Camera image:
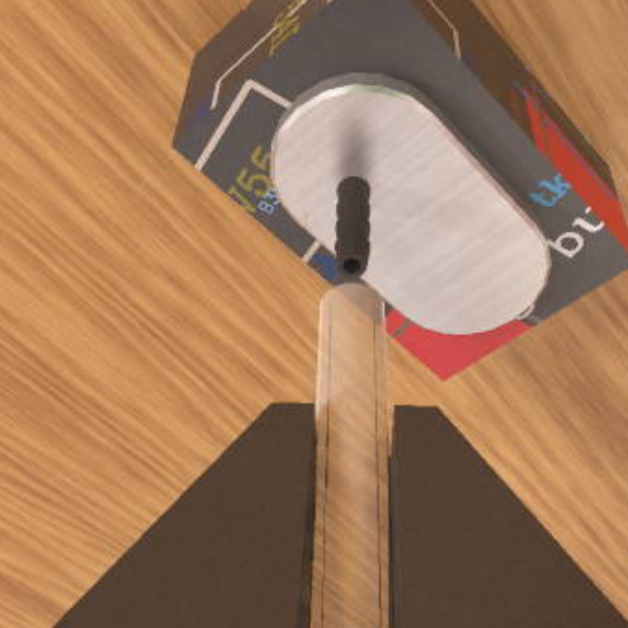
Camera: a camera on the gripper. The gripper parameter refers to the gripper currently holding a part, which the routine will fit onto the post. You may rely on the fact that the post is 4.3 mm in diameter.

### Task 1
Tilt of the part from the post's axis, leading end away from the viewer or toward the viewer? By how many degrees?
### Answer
0°
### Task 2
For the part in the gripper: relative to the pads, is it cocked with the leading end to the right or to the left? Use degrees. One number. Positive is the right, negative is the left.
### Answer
-1
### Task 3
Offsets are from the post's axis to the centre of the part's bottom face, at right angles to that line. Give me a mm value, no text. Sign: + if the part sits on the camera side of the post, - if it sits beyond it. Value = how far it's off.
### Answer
3
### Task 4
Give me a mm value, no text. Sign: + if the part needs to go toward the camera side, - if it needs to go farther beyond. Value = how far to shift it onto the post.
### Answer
-3
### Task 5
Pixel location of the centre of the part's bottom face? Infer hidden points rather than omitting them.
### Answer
[352, 306]
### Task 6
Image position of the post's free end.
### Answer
[352, 266]
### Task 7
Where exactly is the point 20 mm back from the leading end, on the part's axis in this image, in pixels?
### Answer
[351, 448]
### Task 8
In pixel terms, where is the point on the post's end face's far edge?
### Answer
[352, 277]
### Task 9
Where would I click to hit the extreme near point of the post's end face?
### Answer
[352, 254]
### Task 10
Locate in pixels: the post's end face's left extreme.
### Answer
[337, 265]
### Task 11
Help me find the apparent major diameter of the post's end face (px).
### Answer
29 px
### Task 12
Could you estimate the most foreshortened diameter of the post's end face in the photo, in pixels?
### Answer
23 px
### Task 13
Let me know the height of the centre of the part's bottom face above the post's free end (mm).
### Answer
11 mm
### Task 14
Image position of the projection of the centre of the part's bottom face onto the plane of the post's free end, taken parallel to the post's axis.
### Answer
[353, 245]
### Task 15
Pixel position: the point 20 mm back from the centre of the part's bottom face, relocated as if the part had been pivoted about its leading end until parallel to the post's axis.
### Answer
[349, 448]
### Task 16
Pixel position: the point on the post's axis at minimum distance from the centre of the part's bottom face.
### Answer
[351, 327]
